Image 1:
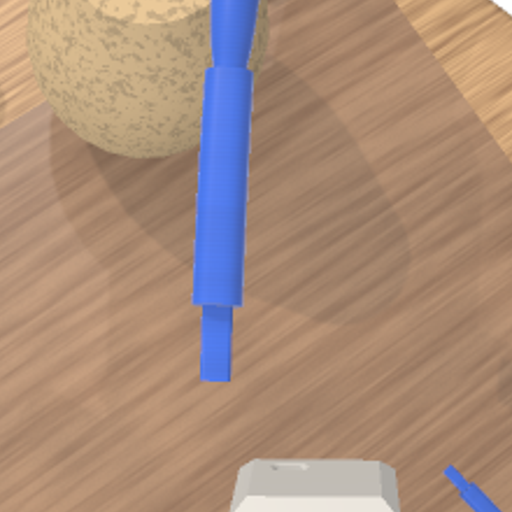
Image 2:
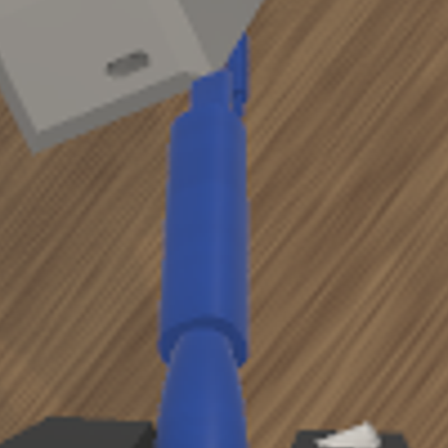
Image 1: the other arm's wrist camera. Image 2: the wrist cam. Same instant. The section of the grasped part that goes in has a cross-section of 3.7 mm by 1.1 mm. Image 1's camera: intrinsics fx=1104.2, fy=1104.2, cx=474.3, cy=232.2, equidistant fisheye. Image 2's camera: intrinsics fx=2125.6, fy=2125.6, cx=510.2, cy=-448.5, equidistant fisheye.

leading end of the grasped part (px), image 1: (215, 381)
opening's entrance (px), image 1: (290, 467)
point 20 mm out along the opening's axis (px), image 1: (288, 306)
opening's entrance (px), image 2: (127, 66)
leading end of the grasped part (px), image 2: (210, 79)
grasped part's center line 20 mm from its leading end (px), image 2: (206, 209)
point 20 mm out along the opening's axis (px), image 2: (82, 121)
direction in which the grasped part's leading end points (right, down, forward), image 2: [-0.11, -0.29, 0.95]
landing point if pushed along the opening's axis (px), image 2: (226, 53)
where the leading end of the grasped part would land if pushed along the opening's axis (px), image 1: (217, 458)

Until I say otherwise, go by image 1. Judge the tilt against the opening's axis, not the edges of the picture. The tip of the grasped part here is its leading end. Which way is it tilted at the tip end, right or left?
left

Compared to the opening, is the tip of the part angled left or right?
Left.

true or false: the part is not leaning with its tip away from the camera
true

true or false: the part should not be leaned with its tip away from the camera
false

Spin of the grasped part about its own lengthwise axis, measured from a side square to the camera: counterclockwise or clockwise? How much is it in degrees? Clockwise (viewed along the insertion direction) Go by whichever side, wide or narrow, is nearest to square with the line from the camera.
Unclear from this view: probably between 21° clockwise and 14° counterclockwise. I'd look again from closer, or from another side.

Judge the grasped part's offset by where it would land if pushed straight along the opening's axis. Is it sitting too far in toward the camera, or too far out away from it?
Too far out away from it

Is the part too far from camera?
Yes

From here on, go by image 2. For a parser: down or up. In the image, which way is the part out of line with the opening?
up
